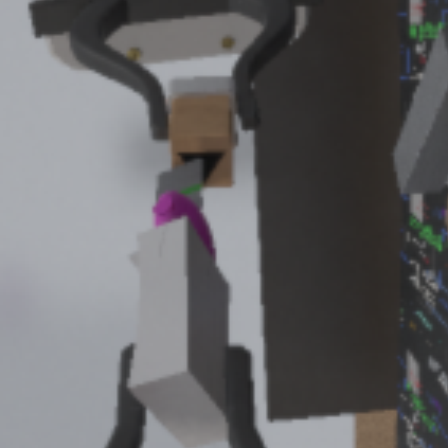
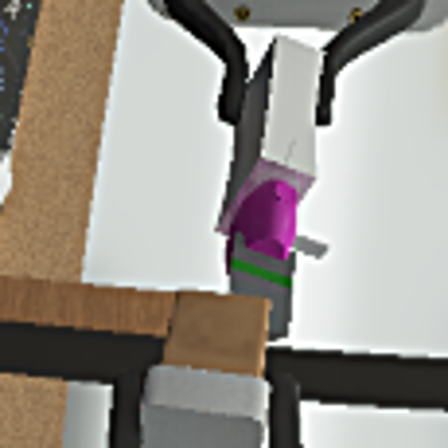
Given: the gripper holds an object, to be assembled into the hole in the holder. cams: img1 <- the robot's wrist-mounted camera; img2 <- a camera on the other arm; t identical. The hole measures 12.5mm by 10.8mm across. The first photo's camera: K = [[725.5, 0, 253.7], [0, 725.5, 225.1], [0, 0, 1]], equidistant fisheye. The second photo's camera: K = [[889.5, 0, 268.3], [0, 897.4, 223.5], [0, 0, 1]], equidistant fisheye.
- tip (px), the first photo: (185, 175)
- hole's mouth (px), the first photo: (202, 163)
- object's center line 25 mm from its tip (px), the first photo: (185, 243)
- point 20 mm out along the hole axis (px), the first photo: (202, 219)
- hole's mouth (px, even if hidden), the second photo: (222, 325)
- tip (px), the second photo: (249, 337)
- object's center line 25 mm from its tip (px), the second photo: (261, 227)
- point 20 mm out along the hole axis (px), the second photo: (236, 239)
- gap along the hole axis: 0.7 mm
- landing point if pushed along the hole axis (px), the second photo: (248, 340)
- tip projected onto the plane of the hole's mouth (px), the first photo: (185, 173)

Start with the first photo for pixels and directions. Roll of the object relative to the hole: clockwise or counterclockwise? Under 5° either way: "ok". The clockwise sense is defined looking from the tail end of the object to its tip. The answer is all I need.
counterclockwise

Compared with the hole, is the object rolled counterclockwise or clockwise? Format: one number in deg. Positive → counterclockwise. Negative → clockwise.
21

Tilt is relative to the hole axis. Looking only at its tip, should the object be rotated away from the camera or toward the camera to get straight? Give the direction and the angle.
Toward the camera, 3°

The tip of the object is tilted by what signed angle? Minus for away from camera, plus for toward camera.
-3°

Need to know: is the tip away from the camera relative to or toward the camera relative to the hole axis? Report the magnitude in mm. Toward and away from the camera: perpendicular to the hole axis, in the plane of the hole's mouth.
3.5 mm away

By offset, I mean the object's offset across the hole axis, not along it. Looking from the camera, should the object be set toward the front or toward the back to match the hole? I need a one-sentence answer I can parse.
It should be set toward the front.
